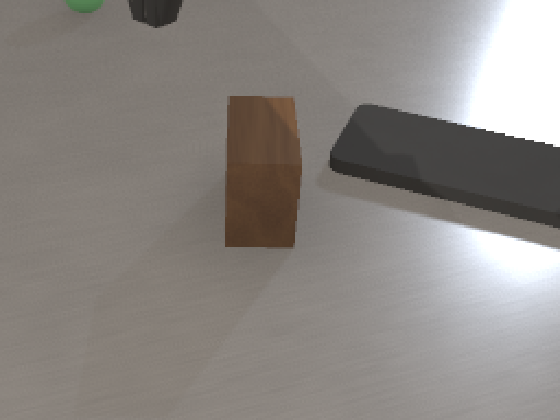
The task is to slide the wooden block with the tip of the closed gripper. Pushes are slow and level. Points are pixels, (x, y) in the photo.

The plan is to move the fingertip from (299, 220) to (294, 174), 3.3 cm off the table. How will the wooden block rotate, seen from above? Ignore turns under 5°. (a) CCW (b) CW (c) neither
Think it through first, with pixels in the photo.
In the photo, it goes mostly up.
The center of mass is at (260, 170). Projected to the push's height, it's at (261, 153).
The push's line passes right of the center of mass.
Pushing up, right of the center of mass, turns it counterclockwise.
Answer: a
